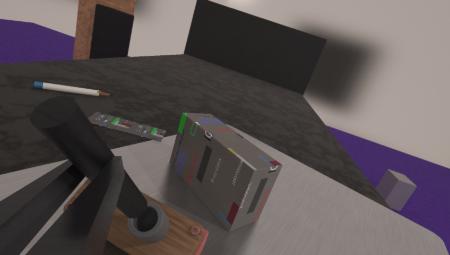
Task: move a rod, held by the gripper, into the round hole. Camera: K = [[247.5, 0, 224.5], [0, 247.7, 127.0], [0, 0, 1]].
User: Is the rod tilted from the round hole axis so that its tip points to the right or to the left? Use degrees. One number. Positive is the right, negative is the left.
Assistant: 2
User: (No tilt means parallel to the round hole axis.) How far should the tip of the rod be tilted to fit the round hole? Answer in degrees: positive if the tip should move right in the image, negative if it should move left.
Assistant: -2°
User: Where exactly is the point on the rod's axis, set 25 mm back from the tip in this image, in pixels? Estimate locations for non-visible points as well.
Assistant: [120, 189]
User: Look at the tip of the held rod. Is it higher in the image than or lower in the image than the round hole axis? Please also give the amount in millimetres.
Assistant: Higher, 3.3 mm
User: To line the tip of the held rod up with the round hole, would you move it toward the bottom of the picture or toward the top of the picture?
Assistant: Down
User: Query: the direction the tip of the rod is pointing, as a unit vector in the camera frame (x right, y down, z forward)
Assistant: [0.02, 0.61, 0.79]
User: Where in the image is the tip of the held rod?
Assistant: [135, 206]
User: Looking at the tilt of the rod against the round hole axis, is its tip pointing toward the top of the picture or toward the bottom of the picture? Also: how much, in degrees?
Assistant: Down, 5°
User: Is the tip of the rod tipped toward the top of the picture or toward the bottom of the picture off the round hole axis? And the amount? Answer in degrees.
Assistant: Down, 5°
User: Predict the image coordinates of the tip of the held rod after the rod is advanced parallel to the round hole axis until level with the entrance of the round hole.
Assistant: [142, 213]
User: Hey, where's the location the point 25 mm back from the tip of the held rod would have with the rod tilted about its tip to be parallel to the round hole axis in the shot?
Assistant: [121, 193]
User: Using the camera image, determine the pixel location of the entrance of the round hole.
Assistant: [145, 218]
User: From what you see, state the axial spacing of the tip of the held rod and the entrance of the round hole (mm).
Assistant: 15.7 mm
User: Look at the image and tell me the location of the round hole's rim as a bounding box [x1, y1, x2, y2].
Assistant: [132, 206, 157, 231]
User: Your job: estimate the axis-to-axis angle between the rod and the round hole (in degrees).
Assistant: 5°
